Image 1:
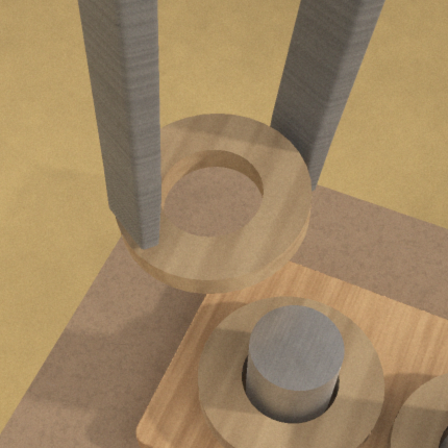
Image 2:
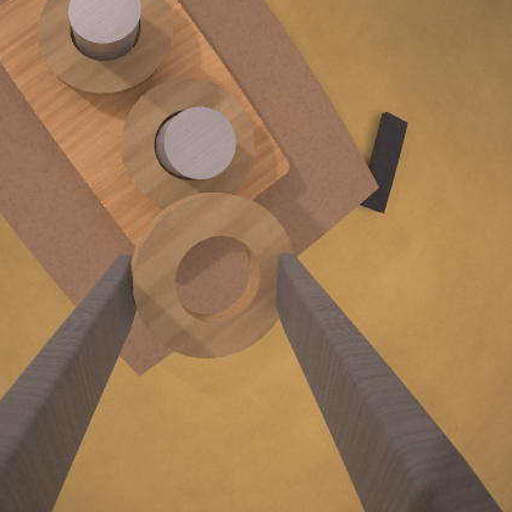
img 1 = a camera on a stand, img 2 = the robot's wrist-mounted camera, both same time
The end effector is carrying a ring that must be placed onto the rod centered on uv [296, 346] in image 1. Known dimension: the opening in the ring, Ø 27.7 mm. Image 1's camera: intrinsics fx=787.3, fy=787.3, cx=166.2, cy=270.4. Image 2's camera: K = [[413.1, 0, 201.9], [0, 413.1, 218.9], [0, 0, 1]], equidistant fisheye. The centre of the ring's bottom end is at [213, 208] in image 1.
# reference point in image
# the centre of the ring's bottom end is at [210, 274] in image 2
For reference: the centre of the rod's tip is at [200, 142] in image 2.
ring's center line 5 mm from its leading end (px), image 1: [212, 198]
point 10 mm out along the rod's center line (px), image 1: [300, 329]
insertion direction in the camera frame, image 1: [0.05, 0.51, 0.86]
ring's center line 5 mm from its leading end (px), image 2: [215, 277]
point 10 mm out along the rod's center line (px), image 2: [207, 141]
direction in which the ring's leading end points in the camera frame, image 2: [-0.29, -0.12, 0.95]
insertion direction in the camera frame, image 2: [-0.21, -0.14, 0.97]
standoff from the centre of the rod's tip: 12 mm
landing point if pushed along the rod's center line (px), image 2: [202, 264]
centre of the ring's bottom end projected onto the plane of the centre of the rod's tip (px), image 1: [213, 232]
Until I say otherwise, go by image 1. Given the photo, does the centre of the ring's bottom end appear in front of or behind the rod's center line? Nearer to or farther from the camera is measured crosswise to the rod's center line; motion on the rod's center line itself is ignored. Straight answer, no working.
behind
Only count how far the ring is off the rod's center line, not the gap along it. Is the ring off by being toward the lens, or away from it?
Away from the lens, 34 mm.
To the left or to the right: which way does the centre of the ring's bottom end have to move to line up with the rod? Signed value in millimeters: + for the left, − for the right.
-25
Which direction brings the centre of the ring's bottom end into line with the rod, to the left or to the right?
right
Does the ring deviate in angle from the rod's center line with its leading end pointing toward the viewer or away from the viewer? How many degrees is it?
away, 4°
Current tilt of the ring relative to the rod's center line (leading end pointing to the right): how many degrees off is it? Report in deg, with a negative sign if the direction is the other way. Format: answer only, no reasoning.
+3
